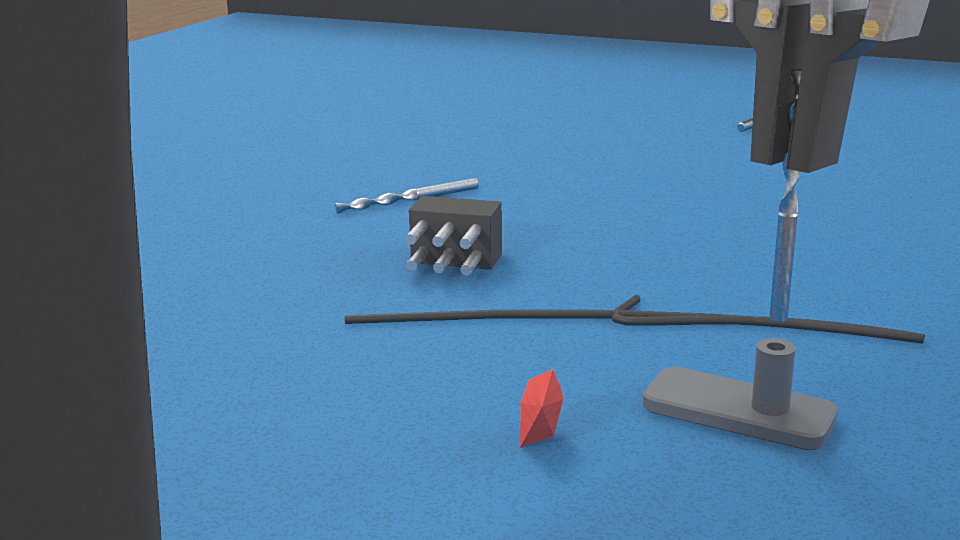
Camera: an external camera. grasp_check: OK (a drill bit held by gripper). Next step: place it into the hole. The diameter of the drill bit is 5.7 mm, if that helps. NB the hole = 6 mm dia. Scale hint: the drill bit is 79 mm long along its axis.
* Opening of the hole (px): (775, 346)
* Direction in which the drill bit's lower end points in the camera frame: [0.02, 0.92, 0.38]
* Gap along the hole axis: 10 mm
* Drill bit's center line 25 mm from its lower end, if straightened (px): (785, 244)
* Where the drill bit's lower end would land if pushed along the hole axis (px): (775, 346)
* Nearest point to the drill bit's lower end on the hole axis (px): (778, 318)
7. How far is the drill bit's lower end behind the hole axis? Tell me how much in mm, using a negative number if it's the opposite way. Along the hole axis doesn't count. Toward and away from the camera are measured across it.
0
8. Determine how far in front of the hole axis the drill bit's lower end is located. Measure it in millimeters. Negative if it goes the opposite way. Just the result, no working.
0
